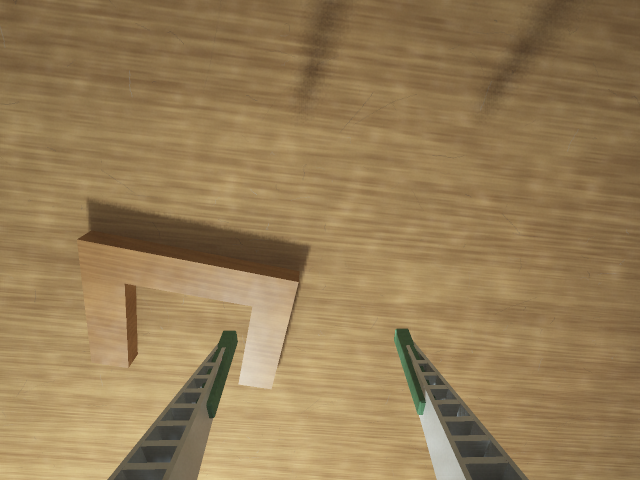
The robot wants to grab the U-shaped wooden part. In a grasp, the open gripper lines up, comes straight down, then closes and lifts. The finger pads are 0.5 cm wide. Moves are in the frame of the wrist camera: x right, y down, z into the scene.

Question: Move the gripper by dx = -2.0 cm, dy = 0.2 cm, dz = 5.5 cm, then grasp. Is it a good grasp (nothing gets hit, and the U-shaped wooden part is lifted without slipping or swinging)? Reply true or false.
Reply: true
